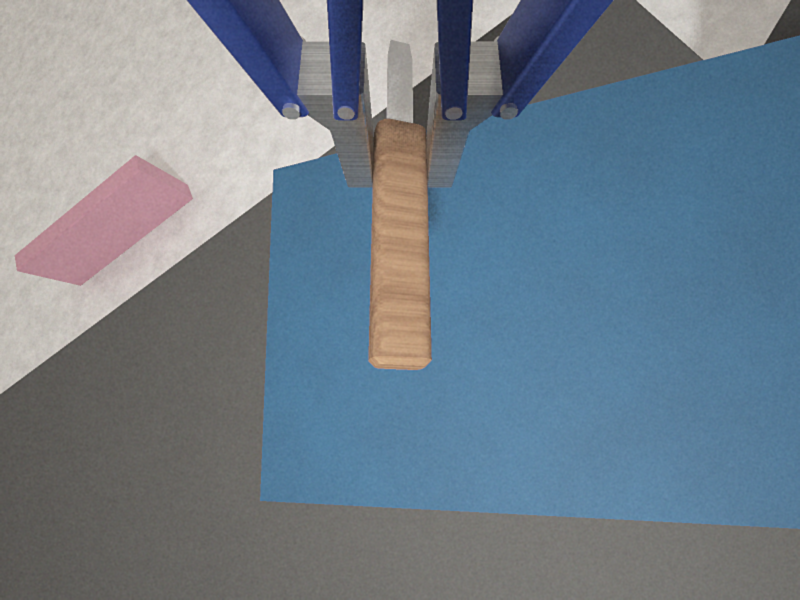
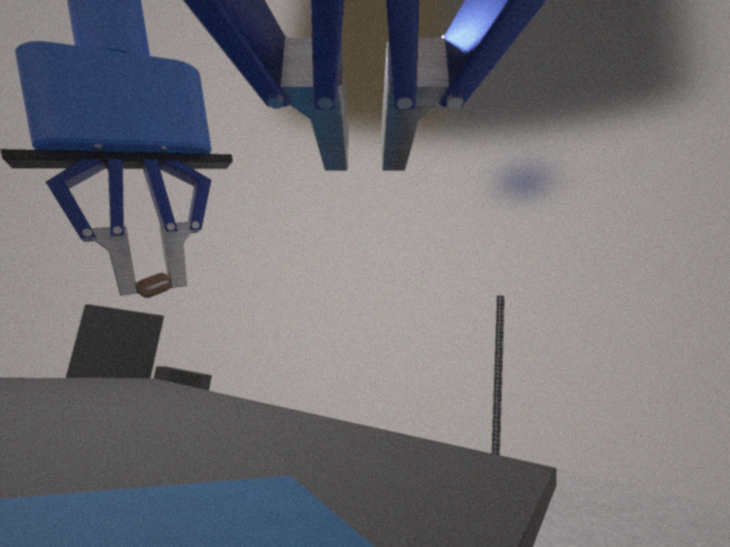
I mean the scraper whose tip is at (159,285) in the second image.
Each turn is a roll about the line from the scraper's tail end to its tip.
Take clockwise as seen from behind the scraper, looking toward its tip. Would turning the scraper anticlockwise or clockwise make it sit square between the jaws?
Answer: Anticlockwise

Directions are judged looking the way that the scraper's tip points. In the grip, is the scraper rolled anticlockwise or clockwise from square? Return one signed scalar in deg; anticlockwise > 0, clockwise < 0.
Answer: -15
